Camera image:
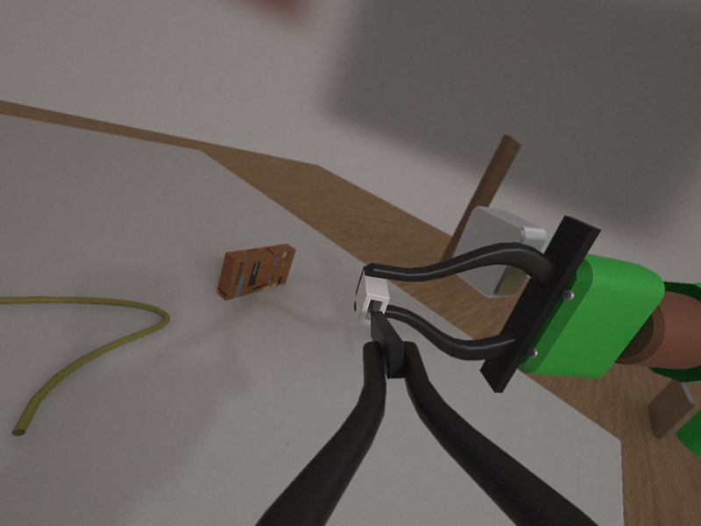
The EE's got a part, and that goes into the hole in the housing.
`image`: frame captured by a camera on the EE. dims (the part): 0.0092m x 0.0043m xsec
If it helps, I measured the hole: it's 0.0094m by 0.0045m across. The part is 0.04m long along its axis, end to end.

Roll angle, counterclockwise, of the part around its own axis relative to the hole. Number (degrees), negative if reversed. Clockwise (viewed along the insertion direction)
14
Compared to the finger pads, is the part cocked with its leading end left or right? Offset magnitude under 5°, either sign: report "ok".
ok
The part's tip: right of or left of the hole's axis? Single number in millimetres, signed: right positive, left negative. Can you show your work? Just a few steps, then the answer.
Leading end at (376, 323), hole at (373, 311)
Gap along the axis ≈ 5.2 mm
Pushed straight in, it lands at (375, 315)
Its miss has a component of 1.5 px right
Scale that way ≈ 2.57 px/mm
Offset = 1.5 / 2.57 = 0.6 mm
=> 0.6
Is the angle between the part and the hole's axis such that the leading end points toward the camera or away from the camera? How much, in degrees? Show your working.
Leading end at (376, 323)
30 mm back along its center line: (389, 348)
If it were straight, that would be at (383, 384)
The difference has a component of 29.2 px toward the camera
At about 2.66 px/mm, that's 29.2 / 2.66 = 11.0 mm
Its rear end leans asin(11.0 / 30) = 22° that way, so its leading end points away from the camera
=> away, 22°
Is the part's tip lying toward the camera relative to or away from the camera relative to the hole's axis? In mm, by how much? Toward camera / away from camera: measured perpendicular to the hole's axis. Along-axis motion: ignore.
away, 1.9 mm
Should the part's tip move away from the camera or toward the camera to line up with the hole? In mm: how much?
toward, 1.9 mm
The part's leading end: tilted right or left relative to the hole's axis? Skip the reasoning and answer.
left
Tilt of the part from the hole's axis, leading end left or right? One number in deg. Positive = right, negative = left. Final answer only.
-5
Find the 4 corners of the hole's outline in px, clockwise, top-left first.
(370, 300), (382, 302), (375, 322), (364, 319)
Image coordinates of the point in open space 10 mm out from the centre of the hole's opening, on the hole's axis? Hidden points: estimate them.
(374, 326)
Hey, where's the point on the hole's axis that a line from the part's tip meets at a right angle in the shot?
(374, 319)
